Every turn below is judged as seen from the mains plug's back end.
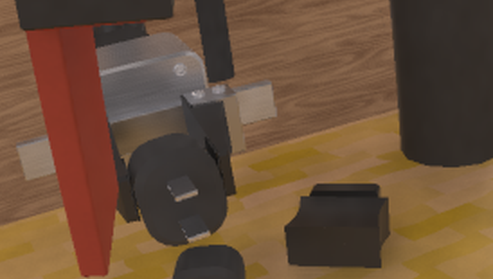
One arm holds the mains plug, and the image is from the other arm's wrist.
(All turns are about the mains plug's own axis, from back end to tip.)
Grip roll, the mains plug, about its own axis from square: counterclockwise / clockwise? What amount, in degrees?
clockwise, 4.3°
